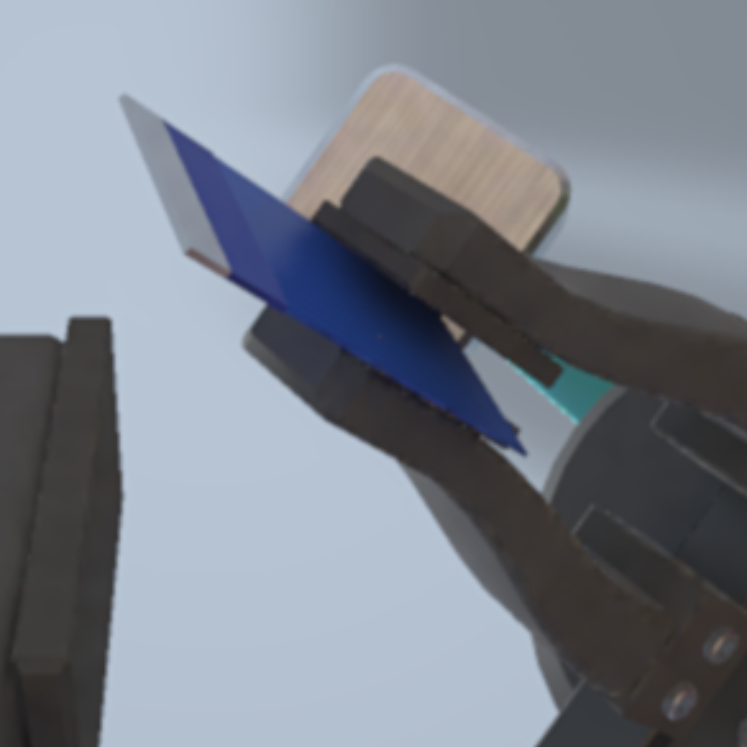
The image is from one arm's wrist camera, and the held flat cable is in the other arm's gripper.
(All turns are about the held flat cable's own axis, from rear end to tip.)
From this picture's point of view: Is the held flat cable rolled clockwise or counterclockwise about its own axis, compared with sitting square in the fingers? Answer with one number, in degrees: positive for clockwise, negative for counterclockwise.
17

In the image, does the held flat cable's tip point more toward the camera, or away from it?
Toward
